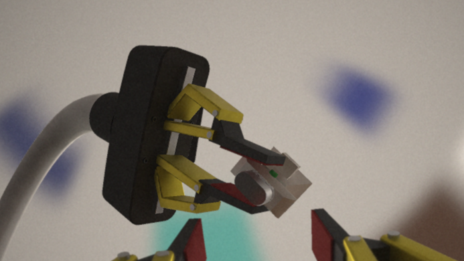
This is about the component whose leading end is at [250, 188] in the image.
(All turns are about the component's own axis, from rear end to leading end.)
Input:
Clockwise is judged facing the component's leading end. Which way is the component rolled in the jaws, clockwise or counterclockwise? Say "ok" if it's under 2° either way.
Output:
Clockwise
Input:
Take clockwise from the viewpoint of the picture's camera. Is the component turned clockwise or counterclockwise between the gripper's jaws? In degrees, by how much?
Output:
Clockwise, 25°
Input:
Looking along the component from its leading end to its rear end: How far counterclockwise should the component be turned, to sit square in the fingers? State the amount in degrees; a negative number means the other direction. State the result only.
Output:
+25
